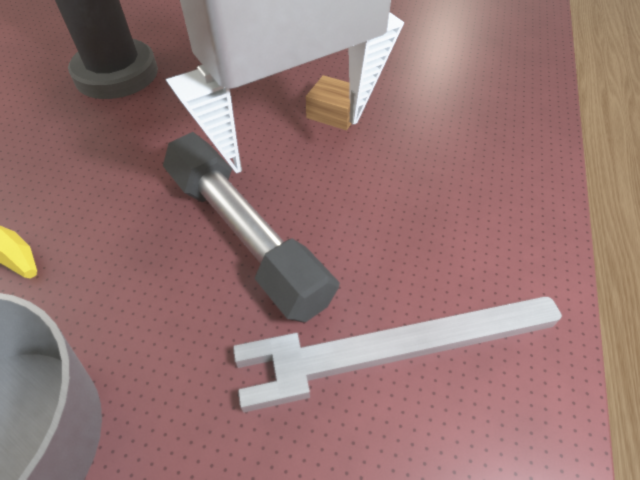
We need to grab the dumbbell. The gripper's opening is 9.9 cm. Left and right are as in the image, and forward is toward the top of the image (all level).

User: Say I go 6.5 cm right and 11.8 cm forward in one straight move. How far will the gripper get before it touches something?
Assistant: All the way
